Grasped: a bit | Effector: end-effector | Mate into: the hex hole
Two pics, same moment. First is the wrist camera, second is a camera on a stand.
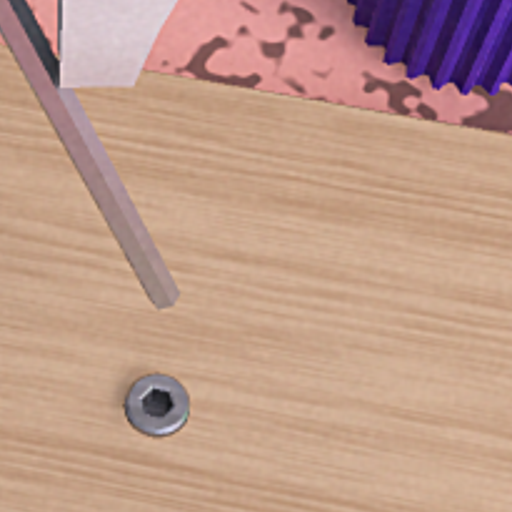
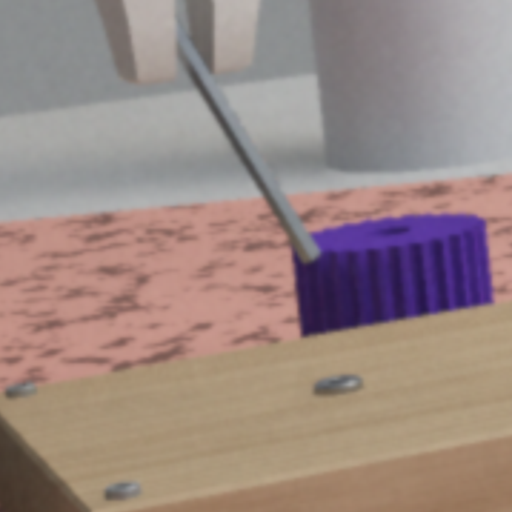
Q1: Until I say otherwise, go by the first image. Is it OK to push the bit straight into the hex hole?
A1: No. Swing the bit's tail end 23.2° right and 7.0° closer to the camera, pivoting on its bottom. Twist it 14.1° clockwise, as seen from its tail end. Move the bit 0.8 mm right and 3.3 mm closer to the camera. Then guide it straight in.
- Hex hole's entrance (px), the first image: (157, 401)
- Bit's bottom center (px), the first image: (165, 298)
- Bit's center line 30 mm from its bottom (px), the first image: (46, 78)
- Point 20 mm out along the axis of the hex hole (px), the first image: (171, 317)
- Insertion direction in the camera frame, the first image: [0.03, 0.36, 0.93]
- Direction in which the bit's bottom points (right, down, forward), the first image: [0.39, 0.50, 0.78]
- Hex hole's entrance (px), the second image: (337, 380)
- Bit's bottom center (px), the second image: (312, 258)
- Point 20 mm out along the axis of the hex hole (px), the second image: (322, 242)
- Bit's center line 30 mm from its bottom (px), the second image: (203, 79)
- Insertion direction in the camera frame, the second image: [0.09, 0.99, 0.08]
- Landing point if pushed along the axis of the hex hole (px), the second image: (325, 377)
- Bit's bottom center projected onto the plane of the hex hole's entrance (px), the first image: (154, 372)
